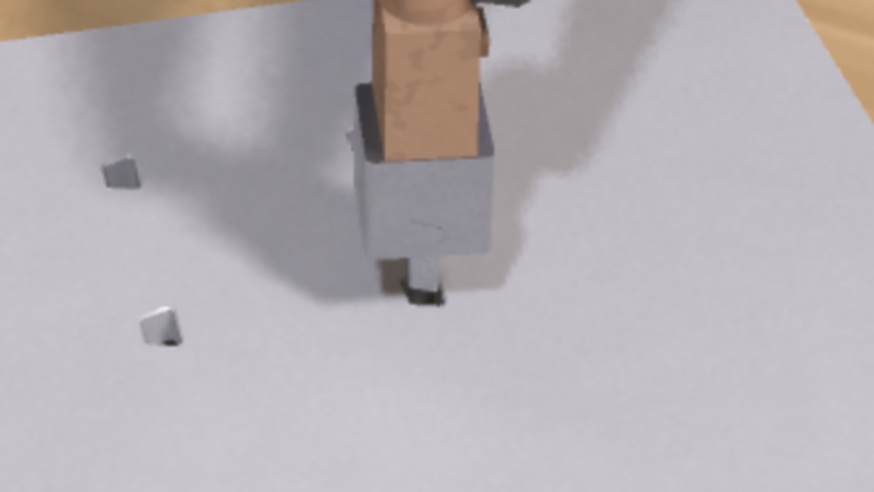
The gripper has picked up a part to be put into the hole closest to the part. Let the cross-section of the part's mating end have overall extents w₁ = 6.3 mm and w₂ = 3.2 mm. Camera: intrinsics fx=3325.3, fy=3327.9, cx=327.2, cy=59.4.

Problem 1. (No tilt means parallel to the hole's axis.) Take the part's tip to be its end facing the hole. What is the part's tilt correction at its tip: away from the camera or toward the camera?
The tip needs 4° toward the camera.
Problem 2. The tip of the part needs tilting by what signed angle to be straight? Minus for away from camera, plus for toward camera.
+4°
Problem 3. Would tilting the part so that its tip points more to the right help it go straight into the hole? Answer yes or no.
yes
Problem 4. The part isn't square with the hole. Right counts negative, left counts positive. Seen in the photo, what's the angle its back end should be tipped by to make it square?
3°
